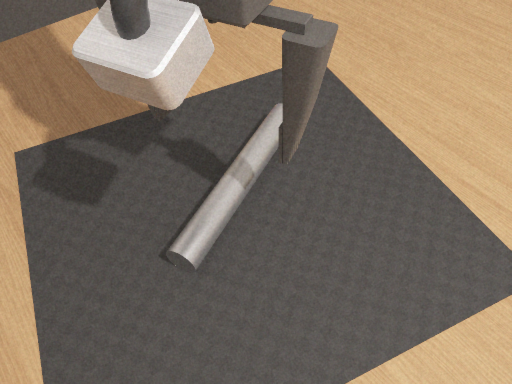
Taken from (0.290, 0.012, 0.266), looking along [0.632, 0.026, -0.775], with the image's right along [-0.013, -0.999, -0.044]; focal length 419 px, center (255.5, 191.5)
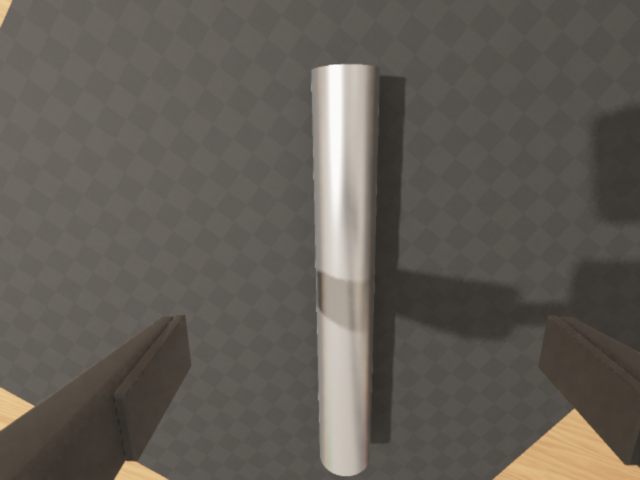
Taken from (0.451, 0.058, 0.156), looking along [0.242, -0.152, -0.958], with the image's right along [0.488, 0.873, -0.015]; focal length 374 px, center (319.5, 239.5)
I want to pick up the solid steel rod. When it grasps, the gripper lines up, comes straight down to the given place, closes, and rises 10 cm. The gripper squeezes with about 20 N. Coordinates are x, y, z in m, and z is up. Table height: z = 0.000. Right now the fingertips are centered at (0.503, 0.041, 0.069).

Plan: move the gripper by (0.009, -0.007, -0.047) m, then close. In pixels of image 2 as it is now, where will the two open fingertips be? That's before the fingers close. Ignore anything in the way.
(229, 302) and (466, 302)

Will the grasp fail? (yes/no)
yes

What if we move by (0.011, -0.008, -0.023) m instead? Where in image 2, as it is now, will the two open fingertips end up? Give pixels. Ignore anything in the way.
(212, 339) and (491, 339)

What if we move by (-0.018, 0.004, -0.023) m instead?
(193, 250) and (492, 249)

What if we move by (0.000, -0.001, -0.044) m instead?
(227, 278) and (474, 278)

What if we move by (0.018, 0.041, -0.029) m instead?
(349, 284) and (630, 284)

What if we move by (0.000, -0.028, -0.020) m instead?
(141, 343) and (425, 344)

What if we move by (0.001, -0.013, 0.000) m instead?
(151, 362) and (495, 363)

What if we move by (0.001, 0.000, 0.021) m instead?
(156, 398) and (600, 400)

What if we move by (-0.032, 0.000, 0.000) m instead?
(115, 240) and (496, 239)
